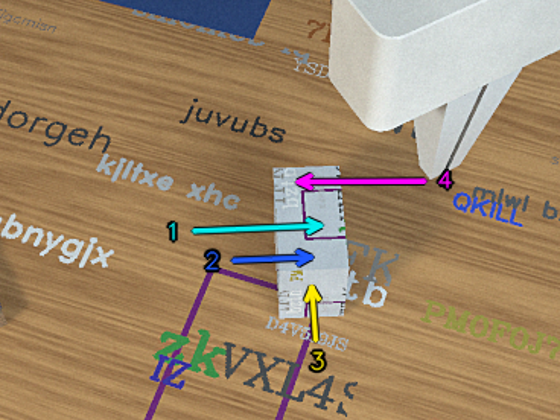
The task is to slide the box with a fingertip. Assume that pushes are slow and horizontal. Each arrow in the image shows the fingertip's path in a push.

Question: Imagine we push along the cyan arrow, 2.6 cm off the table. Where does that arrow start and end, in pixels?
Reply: From (194, 230) to (320, 225)

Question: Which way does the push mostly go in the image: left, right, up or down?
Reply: right

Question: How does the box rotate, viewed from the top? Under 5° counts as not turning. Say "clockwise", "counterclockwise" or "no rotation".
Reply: clockwise
